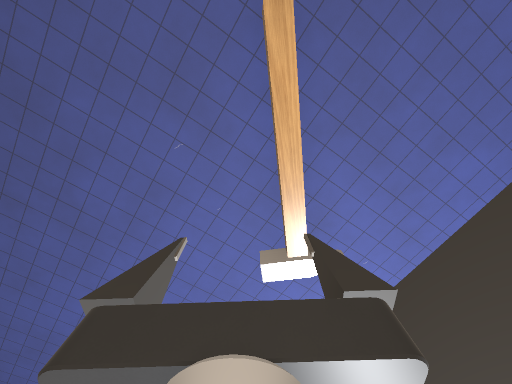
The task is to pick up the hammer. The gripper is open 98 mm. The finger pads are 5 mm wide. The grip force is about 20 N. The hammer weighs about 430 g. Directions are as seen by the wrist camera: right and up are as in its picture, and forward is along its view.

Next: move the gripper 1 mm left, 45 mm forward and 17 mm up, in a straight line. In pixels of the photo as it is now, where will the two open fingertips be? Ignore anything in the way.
(200, 213) and (293, 210)

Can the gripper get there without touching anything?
No.
